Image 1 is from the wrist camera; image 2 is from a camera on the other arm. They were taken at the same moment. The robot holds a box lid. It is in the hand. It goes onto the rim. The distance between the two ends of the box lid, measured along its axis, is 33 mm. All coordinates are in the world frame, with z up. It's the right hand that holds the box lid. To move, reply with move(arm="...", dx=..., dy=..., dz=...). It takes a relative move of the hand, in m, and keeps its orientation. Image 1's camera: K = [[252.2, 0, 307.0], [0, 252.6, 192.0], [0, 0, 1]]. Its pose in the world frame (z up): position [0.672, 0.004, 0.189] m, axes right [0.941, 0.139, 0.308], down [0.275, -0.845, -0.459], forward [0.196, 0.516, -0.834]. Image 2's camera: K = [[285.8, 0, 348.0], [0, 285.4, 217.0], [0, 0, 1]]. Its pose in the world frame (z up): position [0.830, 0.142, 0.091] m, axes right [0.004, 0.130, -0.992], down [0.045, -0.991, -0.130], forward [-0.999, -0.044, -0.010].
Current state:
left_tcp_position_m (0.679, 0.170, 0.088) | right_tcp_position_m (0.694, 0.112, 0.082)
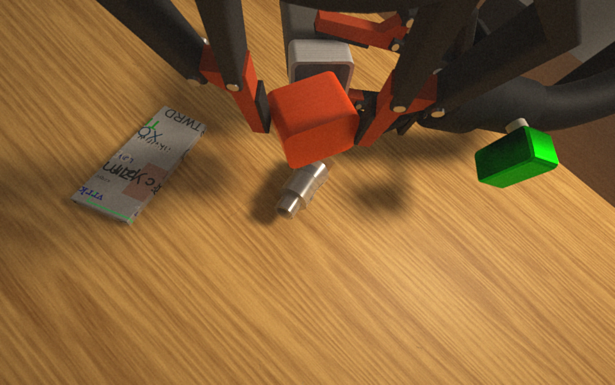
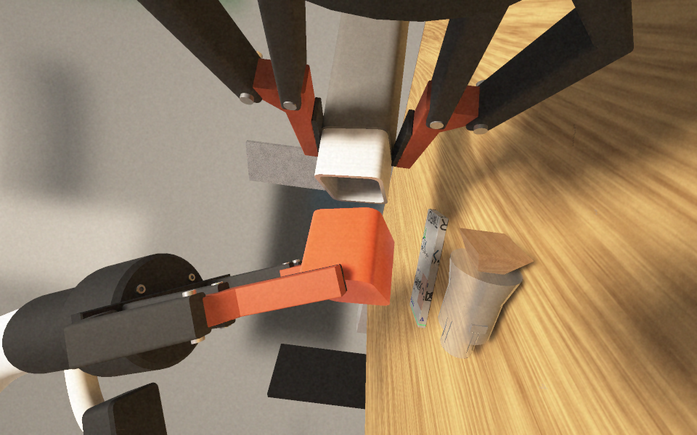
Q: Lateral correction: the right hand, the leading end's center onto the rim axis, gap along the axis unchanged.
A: move(arm="right", dx=0.013, dy=0.003, dz=0.004)
